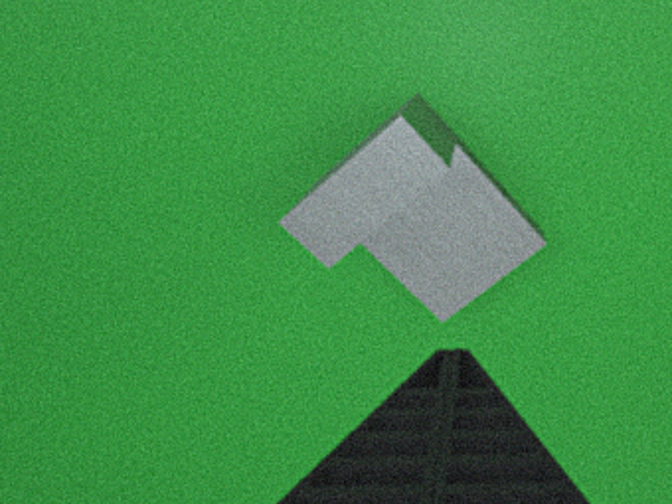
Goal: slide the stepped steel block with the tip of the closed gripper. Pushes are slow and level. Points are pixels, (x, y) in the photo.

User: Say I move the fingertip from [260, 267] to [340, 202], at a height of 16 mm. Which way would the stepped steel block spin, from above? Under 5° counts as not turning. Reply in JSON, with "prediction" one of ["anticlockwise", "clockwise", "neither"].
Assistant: {"prediction": "clockwise"}

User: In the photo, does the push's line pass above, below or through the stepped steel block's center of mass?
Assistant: Above it

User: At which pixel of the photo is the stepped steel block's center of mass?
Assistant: [407, 199]
